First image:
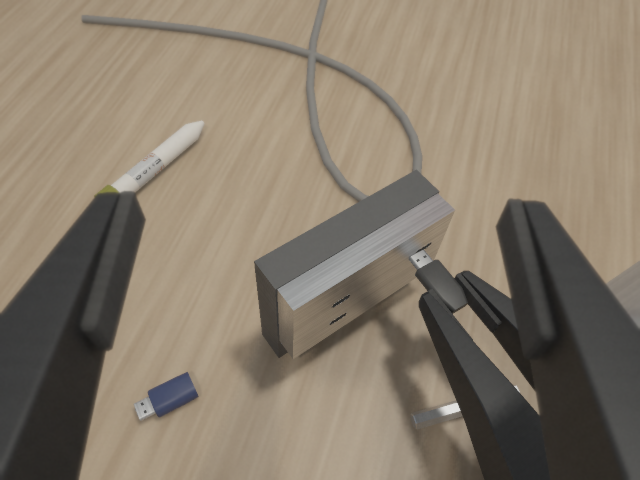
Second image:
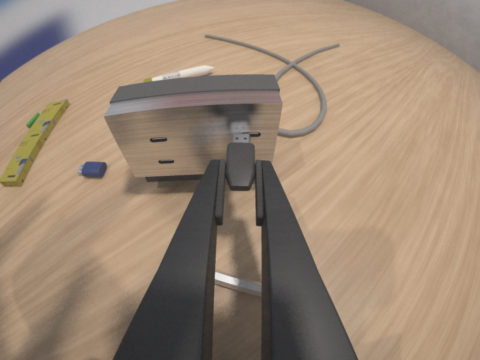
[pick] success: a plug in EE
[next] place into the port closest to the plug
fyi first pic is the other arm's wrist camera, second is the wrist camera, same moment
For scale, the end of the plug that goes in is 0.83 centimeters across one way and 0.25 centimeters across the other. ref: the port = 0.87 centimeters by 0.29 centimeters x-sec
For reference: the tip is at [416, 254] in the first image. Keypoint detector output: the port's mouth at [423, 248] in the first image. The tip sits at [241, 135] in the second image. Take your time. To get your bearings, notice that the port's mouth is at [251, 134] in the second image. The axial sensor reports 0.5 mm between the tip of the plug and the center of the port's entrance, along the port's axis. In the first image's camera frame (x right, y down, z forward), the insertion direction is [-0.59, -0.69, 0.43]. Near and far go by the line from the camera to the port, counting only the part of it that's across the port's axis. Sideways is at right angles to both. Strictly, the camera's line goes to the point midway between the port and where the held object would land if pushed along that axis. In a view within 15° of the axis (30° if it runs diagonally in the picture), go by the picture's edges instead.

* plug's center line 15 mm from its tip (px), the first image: [438, 281]
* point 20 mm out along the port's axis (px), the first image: [456, 282]
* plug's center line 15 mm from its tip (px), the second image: [240, 160]
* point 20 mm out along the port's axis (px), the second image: [256, 168]
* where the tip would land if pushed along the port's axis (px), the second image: [241, 134]
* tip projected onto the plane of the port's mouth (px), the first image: [415, 253]
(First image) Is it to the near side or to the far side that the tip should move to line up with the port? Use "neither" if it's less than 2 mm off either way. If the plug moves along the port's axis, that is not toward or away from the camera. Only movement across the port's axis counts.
far side
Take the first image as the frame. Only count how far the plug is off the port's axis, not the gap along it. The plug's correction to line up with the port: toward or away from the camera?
Away
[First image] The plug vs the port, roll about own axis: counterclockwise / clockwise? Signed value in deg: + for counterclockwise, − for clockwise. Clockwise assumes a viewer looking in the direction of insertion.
0
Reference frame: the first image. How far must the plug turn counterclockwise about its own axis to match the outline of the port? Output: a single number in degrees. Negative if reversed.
0
